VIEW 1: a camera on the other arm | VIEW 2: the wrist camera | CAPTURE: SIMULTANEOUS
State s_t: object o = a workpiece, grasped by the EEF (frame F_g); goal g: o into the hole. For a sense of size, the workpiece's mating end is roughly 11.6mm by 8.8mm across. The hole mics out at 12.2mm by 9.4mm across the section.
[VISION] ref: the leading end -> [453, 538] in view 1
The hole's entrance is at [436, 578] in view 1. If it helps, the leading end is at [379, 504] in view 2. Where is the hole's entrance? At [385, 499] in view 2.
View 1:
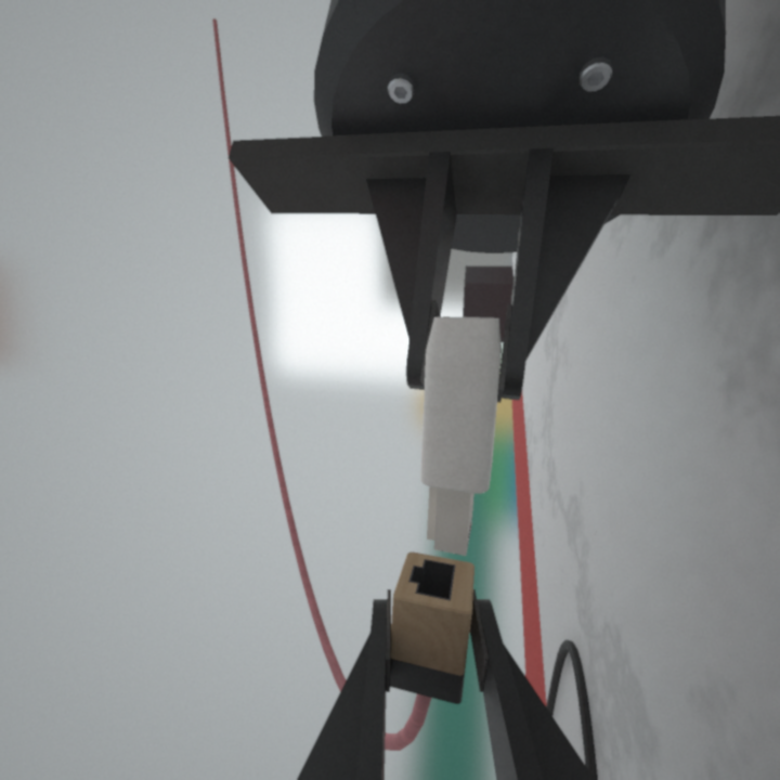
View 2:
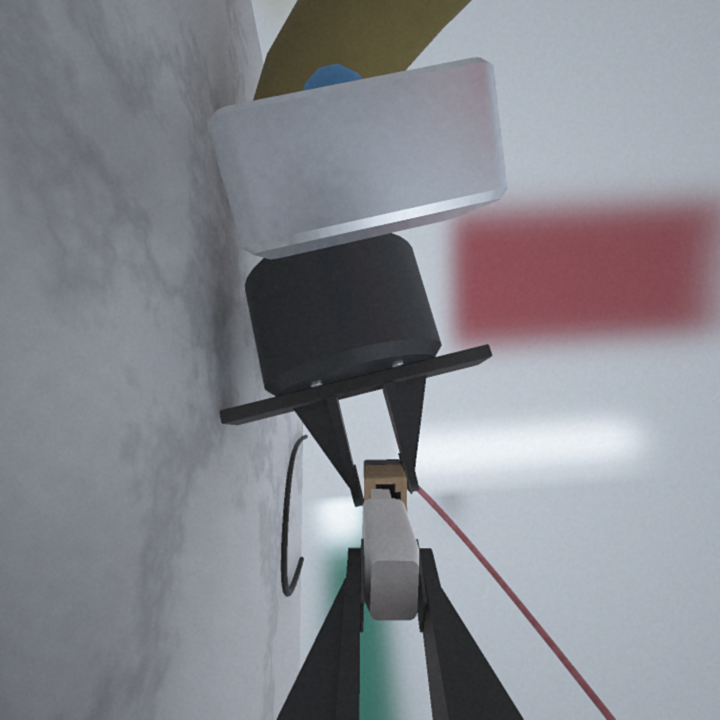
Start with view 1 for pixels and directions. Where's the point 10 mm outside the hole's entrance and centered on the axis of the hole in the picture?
[439, 540]

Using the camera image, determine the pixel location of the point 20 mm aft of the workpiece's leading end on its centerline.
[459, 451]

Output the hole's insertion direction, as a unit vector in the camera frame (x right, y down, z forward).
[-0.06, 0.98, 0.21]

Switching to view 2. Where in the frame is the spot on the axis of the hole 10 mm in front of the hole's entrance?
[387, 510]

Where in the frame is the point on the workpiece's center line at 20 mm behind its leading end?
[384, 532]

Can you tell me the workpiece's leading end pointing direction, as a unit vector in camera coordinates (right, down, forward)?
[-0.04, -0.04, 1.00]

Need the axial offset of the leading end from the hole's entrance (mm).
13.7

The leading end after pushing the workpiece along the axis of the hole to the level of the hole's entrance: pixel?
[377, 489]

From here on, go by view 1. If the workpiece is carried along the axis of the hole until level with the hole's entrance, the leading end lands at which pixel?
[448, 593]

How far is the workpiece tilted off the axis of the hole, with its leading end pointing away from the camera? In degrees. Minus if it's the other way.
0

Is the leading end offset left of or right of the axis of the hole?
right

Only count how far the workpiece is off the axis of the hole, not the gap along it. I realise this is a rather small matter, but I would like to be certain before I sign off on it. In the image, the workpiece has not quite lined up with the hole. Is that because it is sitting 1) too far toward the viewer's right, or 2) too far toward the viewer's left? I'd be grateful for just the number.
1

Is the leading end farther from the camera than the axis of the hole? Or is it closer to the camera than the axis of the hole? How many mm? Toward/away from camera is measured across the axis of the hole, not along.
4.3 mm closer

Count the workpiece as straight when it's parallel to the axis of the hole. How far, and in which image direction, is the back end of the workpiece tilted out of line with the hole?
2° to the left

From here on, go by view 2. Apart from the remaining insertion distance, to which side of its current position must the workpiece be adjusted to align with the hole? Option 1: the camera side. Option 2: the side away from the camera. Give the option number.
2

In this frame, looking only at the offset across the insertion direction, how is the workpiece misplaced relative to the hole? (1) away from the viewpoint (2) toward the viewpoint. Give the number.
2
